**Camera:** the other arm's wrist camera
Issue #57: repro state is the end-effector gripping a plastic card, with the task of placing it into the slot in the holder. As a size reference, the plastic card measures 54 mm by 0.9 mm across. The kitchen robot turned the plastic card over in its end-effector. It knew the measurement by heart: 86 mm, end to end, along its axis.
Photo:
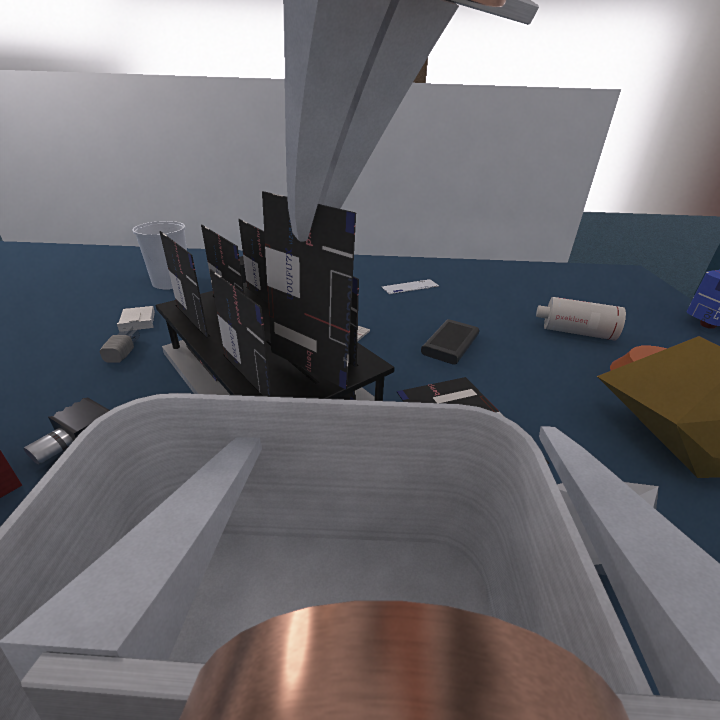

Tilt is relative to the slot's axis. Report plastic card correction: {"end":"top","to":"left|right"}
{"end":"top","to":"left"}
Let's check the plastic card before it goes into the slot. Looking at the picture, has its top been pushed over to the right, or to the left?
Right
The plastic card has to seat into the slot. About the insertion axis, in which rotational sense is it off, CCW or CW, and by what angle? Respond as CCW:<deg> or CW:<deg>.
CCW:14
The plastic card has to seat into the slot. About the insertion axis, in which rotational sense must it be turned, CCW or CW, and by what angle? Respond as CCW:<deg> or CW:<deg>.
CW:14
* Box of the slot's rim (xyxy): [266, 340, 316, 382]
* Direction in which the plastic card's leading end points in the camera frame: [-0.06, 0.85, 0.52]
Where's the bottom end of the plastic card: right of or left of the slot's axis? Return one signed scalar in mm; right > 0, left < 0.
8.9
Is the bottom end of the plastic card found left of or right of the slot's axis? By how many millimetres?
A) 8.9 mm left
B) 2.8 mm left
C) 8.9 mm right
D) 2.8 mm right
C
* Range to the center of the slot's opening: 24.0 cm
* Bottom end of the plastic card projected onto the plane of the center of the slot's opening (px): (307, 375)
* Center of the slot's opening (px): (289, 359)
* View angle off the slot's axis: 57°
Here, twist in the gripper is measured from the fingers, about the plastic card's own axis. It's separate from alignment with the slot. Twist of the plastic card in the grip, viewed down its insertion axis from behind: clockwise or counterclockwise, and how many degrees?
Counterclockwise 14°
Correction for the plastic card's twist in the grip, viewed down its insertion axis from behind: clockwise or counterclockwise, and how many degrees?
Clockwise 14°
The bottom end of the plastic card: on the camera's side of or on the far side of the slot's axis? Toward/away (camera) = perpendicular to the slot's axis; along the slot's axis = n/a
Camera's side
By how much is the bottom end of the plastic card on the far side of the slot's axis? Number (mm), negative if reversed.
-16.0
